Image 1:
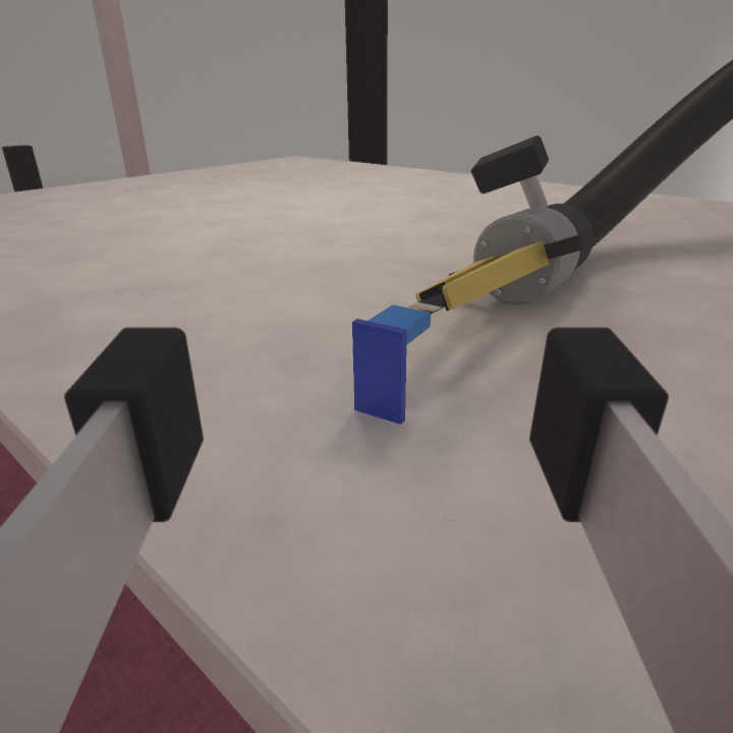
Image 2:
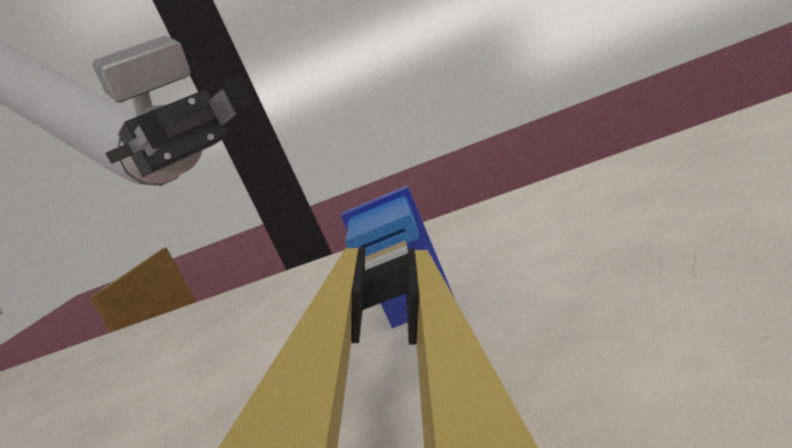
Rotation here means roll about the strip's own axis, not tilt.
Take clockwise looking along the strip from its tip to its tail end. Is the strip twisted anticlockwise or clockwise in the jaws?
clockwise

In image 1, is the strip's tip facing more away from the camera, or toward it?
toward
